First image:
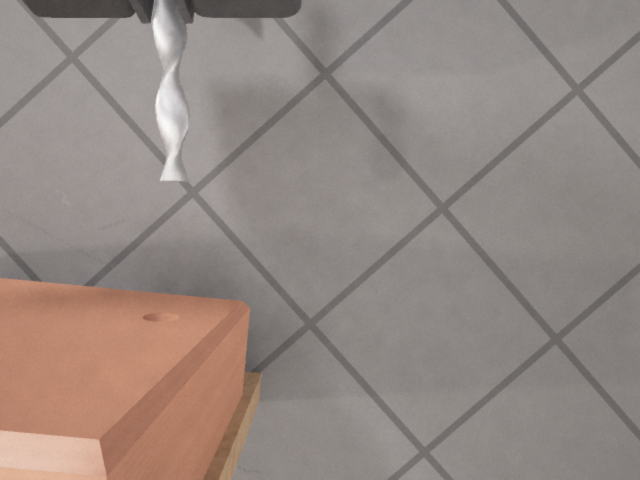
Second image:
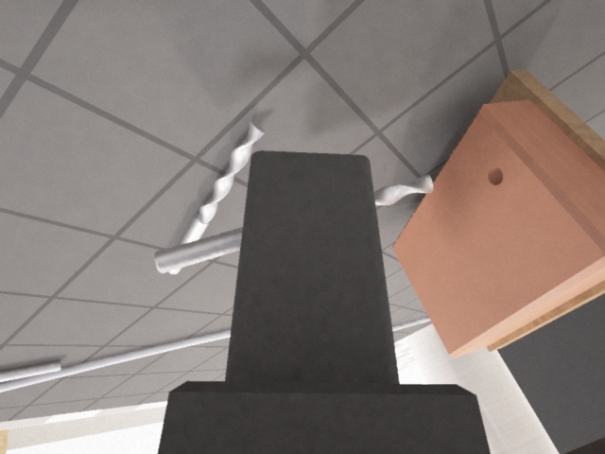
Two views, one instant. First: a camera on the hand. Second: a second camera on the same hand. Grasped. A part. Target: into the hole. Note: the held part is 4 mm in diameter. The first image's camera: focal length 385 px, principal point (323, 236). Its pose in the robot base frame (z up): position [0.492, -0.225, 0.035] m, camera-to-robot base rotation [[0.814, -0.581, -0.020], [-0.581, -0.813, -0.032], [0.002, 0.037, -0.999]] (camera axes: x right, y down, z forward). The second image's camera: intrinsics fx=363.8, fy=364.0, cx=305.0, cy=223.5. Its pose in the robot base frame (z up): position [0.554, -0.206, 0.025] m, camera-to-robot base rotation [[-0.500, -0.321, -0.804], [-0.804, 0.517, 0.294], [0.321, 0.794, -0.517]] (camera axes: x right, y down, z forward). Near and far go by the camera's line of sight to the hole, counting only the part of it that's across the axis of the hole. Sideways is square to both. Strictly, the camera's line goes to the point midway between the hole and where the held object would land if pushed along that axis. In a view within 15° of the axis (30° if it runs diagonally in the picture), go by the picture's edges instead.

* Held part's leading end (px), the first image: (175, 181)
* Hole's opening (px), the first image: (161, 317)
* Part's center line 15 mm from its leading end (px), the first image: (171, 58)
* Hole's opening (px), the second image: (495, 176)
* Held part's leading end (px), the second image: (430, 183)
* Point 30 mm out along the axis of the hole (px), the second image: (381, 196)
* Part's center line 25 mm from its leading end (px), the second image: (324, 214)
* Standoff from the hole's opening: 17.2 mm
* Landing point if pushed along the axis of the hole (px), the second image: (491, 172)
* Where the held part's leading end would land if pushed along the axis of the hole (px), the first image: (164, 314)

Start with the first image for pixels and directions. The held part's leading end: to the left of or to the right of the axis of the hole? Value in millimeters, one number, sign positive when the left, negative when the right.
-0.3

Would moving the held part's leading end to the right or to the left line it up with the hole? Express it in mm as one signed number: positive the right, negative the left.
-0.3

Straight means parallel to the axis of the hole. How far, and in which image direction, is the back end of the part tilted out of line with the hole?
6.2° to the left

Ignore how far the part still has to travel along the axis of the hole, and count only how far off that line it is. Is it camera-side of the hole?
No.

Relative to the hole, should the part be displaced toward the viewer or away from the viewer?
Toward the viewer

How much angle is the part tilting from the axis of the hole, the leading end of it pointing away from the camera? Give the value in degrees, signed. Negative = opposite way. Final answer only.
0.7

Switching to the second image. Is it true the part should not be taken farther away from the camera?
Yes

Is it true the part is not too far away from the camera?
No

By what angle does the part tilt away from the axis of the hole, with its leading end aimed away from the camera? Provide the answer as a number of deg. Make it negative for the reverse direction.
-2.8

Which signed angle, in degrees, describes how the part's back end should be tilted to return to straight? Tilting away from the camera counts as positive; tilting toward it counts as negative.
-2.8°
